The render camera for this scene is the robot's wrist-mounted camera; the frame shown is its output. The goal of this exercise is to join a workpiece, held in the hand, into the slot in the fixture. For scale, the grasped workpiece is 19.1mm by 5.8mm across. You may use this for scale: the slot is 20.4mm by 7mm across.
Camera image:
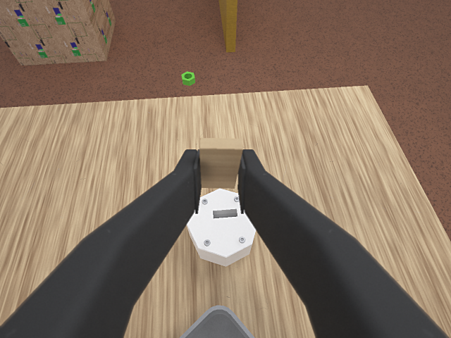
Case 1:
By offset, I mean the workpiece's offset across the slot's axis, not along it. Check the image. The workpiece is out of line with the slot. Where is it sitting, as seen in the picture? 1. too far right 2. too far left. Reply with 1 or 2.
2
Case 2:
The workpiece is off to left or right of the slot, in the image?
Left
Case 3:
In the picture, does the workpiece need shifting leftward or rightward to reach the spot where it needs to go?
It needs shifting rightward.
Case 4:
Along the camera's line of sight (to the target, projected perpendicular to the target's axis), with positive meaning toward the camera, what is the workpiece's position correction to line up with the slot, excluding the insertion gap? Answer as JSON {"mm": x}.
{"mm": -14.2}
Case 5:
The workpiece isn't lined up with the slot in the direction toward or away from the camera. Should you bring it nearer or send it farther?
Farther
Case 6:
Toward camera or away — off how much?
14.2 mm toward the camera.
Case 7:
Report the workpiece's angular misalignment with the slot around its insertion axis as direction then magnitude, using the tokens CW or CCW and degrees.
CW 5
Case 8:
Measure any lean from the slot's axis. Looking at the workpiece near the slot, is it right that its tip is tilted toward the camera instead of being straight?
No
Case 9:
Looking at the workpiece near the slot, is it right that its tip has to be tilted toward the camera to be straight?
Yes
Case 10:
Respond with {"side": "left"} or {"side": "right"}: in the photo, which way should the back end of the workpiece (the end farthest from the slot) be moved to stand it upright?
{"side": "left"}
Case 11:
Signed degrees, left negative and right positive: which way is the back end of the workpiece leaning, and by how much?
+3°
